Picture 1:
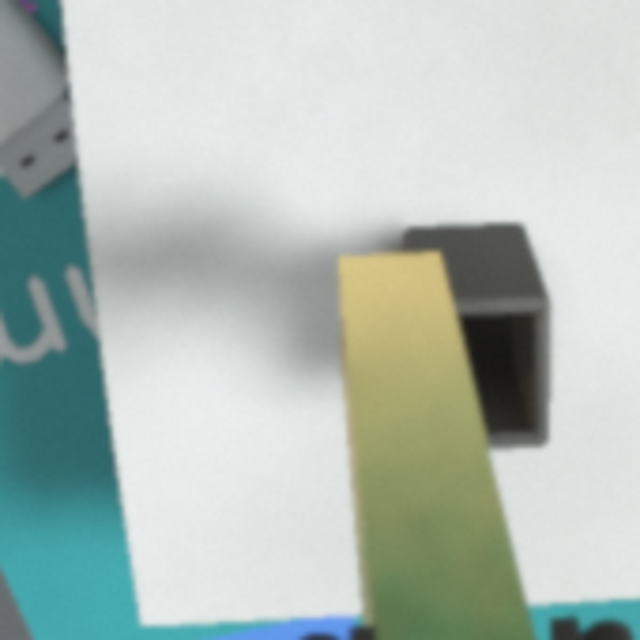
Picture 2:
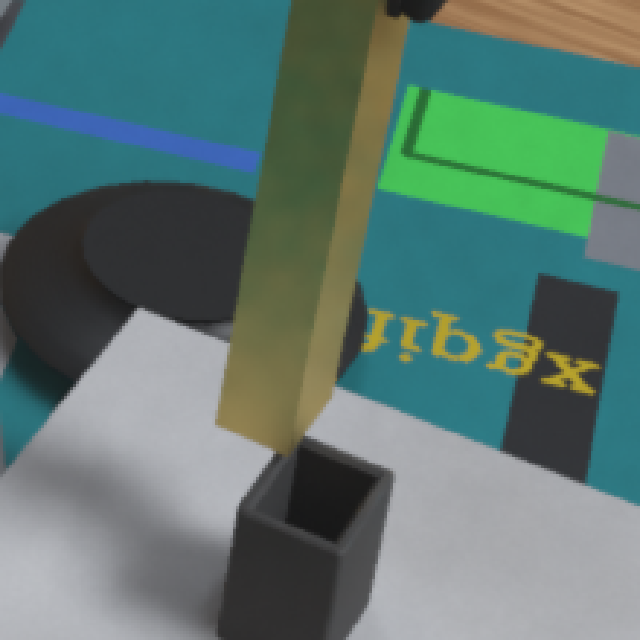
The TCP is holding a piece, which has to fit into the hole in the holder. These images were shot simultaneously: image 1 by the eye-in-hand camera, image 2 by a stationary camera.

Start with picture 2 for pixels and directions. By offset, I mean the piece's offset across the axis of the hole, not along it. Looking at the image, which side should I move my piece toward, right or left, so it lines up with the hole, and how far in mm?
Right, 7.2 mm
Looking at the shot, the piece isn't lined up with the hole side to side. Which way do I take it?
Right
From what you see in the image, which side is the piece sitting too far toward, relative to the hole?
The left
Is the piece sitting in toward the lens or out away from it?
out
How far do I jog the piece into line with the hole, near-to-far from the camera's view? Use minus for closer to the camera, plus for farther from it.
-11.4 mm
